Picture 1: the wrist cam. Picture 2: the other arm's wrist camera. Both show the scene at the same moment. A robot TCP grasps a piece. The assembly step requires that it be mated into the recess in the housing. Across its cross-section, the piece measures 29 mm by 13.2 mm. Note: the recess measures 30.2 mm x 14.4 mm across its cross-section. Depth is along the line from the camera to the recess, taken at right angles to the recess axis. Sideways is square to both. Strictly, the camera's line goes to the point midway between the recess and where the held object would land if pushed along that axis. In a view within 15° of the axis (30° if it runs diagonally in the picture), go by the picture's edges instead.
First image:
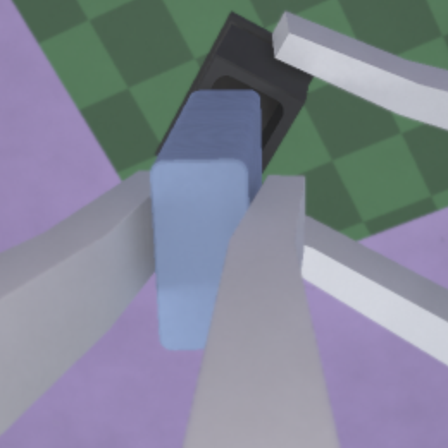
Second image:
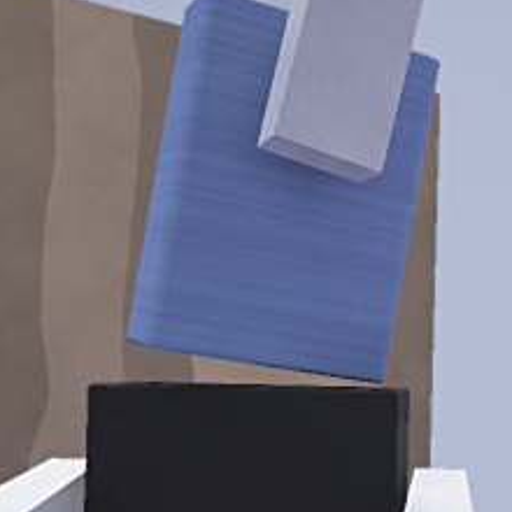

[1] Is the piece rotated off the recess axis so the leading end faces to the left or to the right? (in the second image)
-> left

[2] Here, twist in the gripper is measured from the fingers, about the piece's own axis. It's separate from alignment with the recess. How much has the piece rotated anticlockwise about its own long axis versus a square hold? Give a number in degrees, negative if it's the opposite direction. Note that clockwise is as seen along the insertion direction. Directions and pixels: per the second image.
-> 0.7

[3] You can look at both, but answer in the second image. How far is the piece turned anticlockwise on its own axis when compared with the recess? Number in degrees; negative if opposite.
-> 29.1

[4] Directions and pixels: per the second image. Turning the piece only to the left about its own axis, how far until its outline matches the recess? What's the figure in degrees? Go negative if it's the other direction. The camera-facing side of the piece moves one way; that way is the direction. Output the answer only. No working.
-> 29.1

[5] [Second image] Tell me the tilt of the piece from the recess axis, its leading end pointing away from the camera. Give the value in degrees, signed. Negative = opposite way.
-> 2.6

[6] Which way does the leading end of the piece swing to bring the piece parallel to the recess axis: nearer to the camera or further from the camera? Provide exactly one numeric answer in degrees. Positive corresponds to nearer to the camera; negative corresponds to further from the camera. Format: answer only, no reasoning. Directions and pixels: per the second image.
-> 2.6

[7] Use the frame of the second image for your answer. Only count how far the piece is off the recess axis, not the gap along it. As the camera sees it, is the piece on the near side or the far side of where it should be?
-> the near side
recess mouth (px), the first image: (219, 151)
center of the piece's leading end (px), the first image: (226, 163)
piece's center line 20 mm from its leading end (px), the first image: (216, 203)
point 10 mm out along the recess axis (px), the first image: (209, 175)
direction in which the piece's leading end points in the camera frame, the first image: [-0.08, -0.22, 0.97]
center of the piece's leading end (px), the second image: (256, 362)
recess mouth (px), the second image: (260, 385)
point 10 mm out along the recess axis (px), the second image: (262, 303)
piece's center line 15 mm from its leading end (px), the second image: (278, 238)
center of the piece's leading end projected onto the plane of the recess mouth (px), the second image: (256, 385)
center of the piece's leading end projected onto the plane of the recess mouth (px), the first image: (229, 156)
